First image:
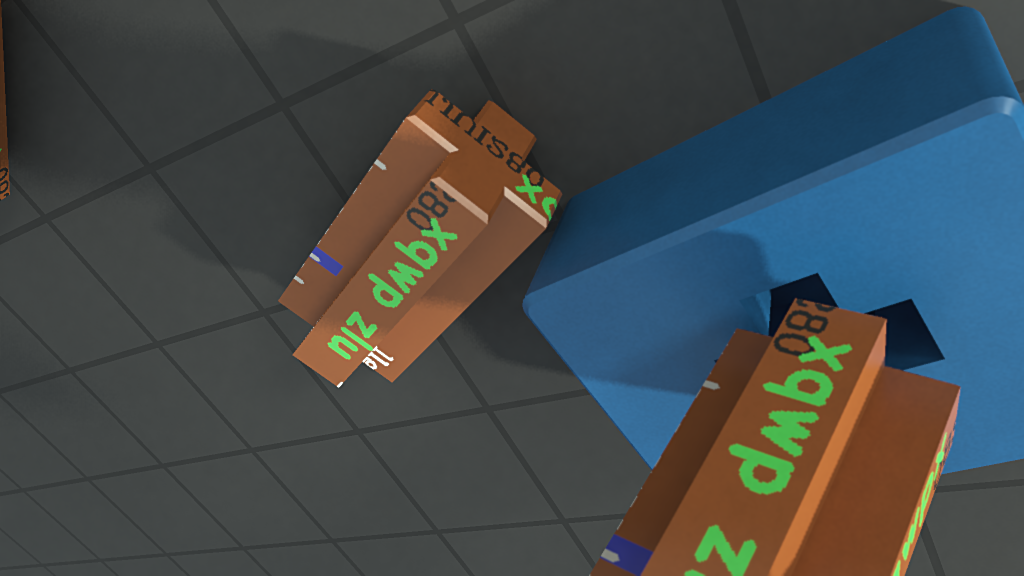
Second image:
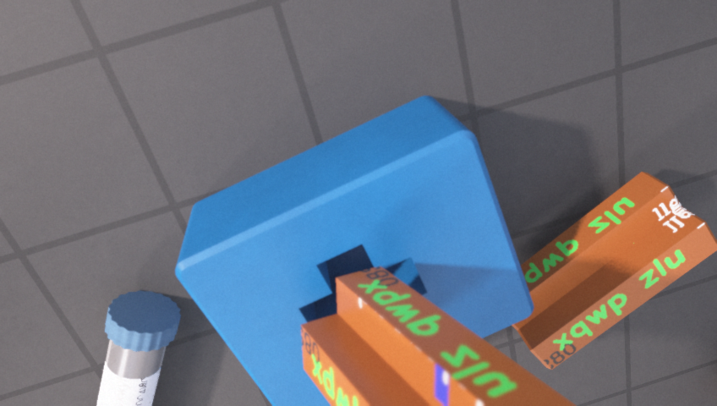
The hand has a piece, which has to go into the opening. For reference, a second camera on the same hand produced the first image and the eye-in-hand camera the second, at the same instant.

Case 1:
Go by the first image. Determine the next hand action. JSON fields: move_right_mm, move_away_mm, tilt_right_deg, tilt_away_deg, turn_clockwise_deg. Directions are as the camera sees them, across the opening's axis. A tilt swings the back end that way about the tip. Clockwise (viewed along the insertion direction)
{"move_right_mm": -3.2, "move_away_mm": 3.3, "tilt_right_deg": 20, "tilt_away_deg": -7, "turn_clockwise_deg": -25}
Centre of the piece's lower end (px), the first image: (842,377)
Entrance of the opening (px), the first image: (823,359)
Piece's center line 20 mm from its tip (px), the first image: (801,463)
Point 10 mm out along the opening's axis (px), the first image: (823,396)
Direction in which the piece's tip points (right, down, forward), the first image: [0.55, -0.66, 0.51]
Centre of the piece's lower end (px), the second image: (358,326)
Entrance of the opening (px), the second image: (364,300)
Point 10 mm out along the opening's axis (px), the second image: (369,320)
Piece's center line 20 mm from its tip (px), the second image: (393,360)
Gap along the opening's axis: 8.4 mm
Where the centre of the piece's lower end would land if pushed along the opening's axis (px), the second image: (354,309)
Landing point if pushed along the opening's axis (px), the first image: (841,346)
